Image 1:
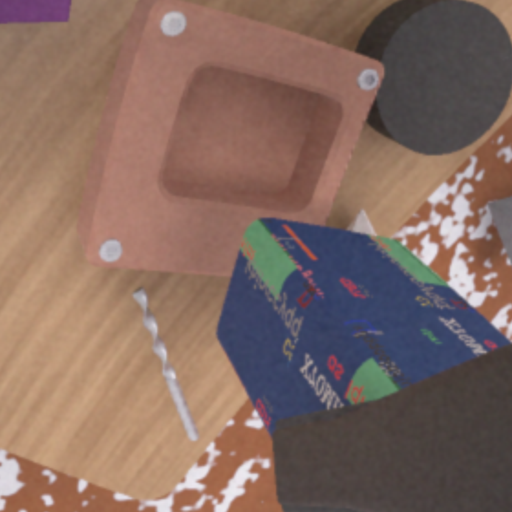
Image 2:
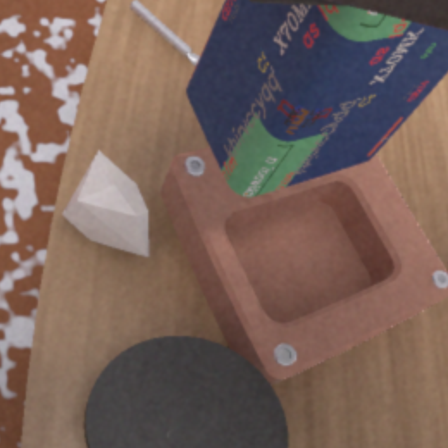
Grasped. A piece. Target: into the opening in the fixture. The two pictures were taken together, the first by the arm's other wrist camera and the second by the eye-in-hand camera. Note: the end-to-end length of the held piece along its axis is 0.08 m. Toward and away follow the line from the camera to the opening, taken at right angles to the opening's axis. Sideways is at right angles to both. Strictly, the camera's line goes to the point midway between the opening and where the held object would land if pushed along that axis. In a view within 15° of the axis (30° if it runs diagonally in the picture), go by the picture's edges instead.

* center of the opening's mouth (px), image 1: x=257, y=145
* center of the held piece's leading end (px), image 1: x=312, y=290
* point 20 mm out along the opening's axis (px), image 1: x=288, y=168
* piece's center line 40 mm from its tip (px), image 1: x=393, y=390
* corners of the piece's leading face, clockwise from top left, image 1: x=250, y=213, x=410, y=242, x=363, y=353, x=211, y=345
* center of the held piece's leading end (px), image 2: x=282, y=122
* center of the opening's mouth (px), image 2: x=314, y=246
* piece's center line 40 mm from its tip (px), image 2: x=355, y=12
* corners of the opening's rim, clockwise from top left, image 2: x=219, y=214, x=347, y=174, x=402, y=271, x=274, y=327
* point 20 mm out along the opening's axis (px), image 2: x=342, y=218
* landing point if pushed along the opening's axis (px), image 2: x=246, y=179
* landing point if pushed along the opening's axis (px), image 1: x=261, y=238

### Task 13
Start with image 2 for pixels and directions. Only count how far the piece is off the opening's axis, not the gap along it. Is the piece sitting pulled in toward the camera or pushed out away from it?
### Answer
Pushed out away from the camera, 3.2 mm.

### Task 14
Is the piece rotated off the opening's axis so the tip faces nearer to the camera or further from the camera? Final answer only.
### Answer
nearer

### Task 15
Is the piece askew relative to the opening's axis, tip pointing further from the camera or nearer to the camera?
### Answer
nearer
